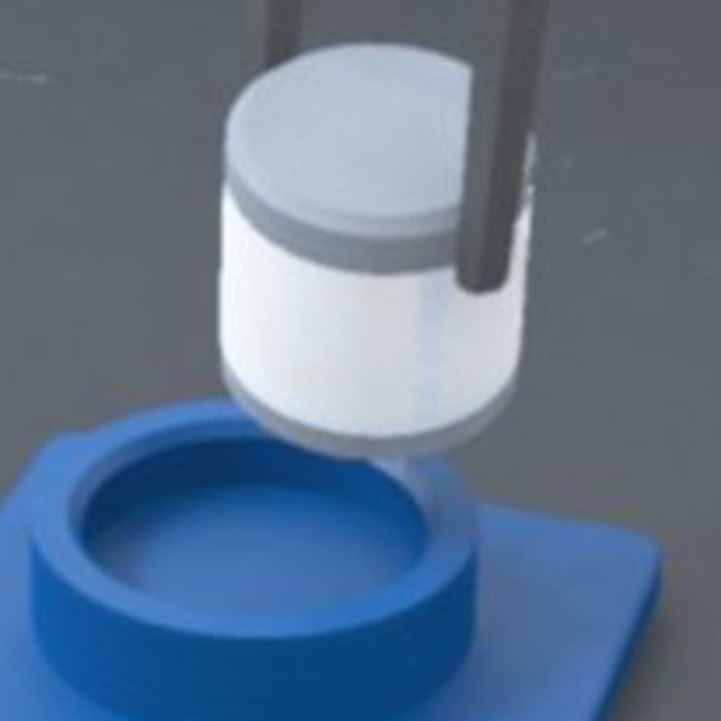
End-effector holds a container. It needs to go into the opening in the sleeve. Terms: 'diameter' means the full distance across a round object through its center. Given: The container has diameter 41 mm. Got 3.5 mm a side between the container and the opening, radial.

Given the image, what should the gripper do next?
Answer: Swing the container's back end 11.6 degrees farther from the camera, pivoting on its bottom. Shift the container 15.6 mm left and 10.5 mm closer to the camera. Then guide it straight in.
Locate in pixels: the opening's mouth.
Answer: (253, 512)
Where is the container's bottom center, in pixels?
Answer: (368, 370)
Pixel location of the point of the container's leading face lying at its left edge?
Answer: (235, 365)
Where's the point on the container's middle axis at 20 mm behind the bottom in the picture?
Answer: (373, 259)
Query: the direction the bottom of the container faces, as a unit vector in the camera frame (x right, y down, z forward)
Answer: [0.02, 0.82, 0.58]
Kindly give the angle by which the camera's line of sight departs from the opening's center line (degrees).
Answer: 58.4
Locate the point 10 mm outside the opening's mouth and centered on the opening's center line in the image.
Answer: (254, 450)
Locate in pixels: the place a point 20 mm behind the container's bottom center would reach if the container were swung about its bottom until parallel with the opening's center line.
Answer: (370, 243)
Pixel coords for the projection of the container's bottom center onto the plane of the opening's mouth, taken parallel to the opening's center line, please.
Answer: (365, 476)
